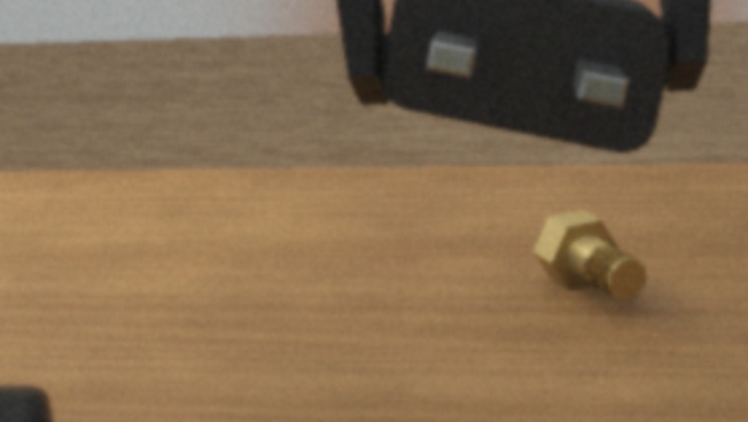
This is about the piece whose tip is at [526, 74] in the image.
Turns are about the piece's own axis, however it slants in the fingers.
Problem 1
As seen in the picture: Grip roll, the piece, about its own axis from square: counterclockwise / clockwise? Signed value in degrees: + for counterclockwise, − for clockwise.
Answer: -14.1
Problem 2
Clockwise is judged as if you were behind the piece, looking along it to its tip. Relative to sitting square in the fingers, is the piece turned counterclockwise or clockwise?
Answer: Counterclockwise
